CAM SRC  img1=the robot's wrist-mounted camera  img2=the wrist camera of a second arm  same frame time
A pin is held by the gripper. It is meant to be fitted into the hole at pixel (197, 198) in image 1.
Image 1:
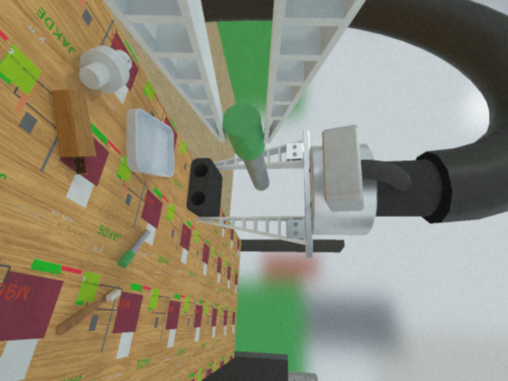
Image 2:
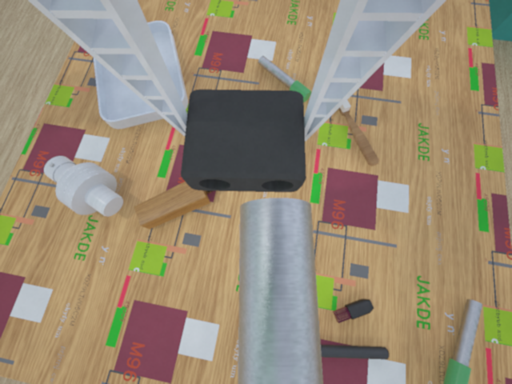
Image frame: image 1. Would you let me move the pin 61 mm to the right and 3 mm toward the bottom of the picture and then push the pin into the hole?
Not yet. That move goes the wrong way. Shift the pin 61 mm to the left and 3 mm toward the bottom of the picture. Then slide it straight in.
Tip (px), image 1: (261, 183)
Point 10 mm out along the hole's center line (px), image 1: (194, 195)
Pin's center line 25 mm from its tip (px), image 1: (257, 171)
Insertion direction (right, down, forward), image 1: [0.13, 0.30, 0.95]
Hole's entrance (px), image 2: (277, 185)
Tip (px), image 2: (275, 207)
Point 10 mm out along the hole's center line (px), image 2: (277, 208)
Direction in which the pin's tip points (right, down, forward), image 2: [0.00, -0.96, 0.27]
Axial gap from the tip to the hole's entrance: 25 mm
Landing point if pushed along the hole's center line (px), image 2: (275, 93)
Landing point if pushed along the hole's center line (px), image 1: (264, 192)
